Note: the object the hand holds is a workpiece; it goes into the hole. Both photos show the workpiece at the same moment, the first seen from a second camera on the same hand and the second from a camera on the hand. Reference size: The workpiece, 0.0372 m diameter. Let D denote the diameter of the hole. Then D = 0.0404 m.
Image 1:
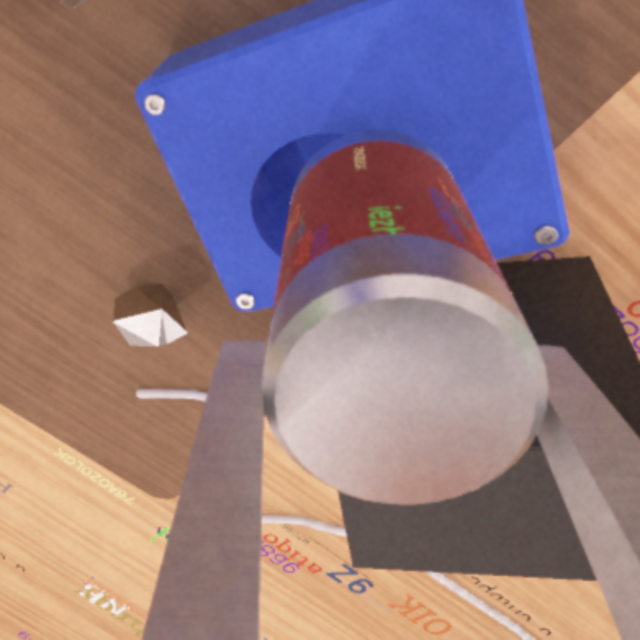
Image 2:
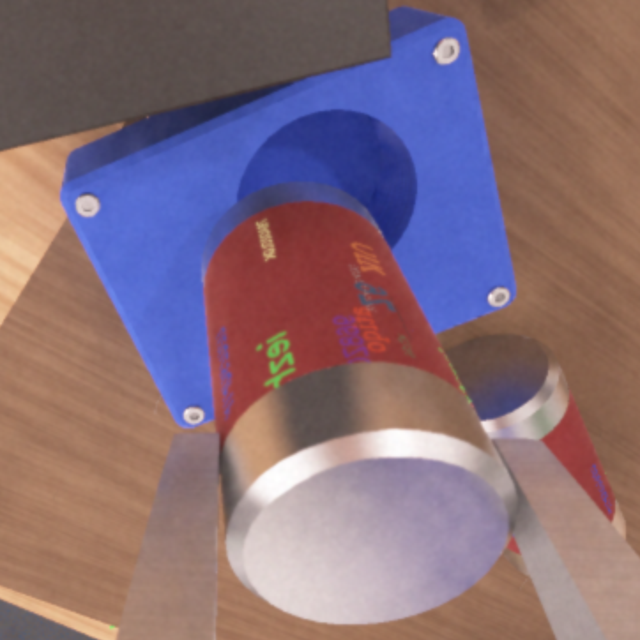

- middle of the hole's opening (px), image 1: (328,208)
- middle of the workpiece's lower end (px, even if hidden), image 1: (372,206)
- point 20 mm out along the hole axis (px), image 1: (321,248)
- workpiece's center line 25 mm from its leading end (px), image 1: (379,253)
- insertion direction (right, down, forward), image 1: [0.20, -0.50, 0.84]
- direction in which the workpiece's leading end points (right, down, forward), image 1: [0.14, -0.40, 0.91]
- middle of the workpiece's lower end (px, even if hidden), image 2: (290,259)
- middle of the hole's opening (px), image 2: (327,202)
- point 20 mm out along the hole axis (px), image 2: (354,236)
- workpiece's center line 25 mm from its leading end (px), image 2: (310,329)
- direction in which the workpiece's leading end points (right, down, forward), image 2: [-0.03, -0.57, 0.82]
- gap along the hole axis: 12.2 mm
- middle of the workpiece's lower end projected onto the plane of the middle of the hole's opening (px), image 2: (278,238)
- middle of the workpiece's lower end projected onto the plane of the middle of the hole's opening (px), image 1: (373,183)
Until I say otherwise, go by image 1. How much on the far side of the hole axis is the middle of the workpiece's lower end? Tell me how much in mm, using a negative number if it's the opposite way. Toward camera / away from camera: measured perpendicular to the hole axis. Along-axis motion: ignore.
-8.1
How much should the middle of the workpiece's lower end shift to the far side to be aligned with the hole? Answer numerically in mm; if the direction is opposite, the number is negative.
+8.1
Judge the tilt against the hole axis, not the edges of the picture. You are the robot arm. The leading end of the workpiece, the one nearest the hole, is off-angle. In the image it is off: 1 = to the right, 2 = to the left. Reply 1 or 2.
2
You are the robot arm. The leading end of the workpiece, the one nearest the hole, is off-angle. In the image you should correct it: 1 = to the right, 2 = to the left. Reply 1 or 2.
1
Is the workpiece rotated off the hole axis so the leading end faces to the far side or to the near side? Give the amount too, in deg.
6.7 deg to the far side
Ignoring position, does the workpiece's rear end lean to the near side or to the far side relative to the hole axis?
near side
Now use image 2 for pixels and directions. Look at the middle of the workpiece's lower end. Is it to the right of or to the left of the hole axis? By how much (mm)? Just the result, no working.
10.4 mm left
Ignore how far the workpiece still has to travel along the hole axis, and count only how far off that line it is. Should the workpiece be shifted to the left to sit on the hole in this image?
No
